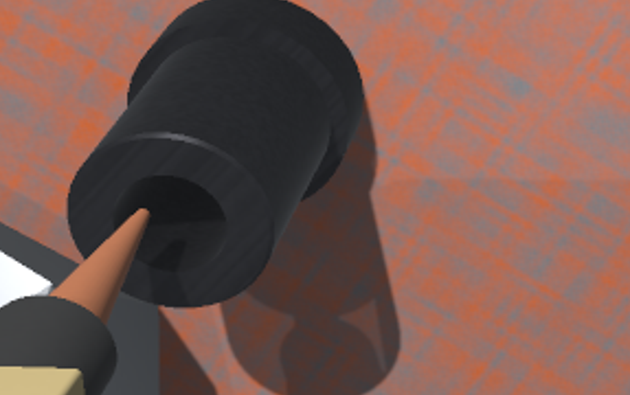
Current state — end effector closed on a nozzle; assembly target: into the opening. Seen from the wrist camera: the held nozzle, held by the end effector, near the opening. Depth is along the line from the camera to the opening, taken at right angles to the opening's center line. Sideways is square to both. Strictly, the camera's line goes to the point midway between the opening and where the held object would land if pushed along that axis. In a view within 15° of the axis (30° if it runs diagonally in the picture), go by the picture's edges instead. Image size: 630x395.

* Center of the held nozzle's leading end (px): [143, 214]
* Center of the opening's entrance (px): [170, 224]
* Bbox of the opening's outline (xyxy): [112, 175, 227, 271]
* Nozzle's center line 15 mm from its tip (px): [92, 288]
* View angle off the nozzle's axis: 33°
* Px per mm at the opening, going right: 10.4
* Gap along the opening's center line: 1.0 mm
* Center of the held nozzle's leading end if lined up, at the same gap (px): [167, 228]
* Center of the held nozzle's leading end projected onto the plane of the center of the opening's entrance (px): [146, 210]

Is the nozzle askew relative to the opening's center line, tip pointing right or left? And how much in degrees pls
0°
